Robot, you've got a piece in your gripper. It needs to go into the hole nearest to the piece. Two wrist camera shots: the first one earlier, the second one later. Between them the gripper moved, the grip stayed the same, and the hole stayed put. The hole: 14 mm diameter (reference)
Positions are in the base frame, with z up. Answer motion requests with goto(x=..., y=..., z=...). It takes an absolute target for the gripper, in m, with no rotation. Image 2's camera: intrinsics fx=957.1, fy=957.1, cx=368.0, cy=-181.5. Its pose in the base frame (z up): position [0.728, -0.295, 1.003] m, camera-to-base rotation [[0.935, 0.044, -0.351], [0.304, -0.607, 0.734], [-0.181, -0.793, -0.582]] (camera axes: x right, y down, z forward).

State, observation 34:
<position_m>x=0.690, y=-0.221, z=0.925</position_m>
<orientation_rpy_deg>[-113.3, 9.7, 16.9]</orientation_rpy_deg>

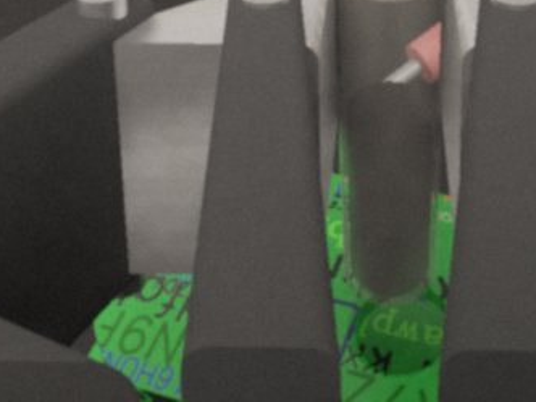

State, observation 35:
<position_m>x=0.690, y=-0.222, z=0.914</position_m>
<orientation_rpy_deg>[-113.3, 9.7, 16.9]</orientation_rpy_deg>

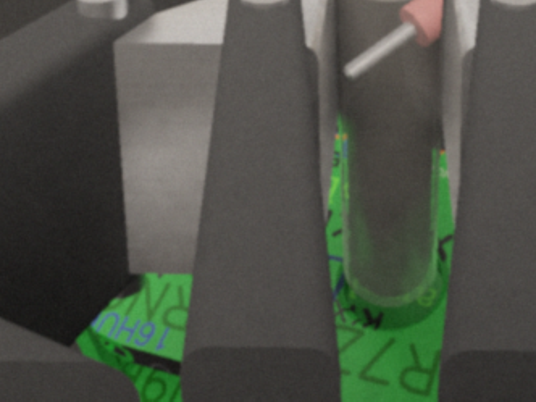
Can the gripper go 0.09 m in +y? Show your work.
Now at x=0.690, y=-0.222, z=0.914
Move by x=0.000, y=0.090, z=0.000
x: 0.690 + 0.000 = 0.690
y: -0.222 + 0.090 = -0.132
z: 0.914 + 0.000 = 0.914
So: goto(x=0.690, y=-0.132, z=0.914)
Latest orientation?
[-113.3, 9.7, 16.9]
